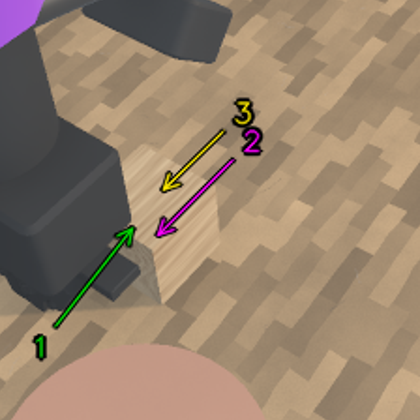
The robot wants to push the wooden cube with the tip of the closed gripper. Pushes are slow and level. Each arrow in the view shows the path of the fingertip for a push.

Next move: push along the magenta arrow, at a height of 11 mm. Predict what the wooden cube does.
It slides along with almost no turn.
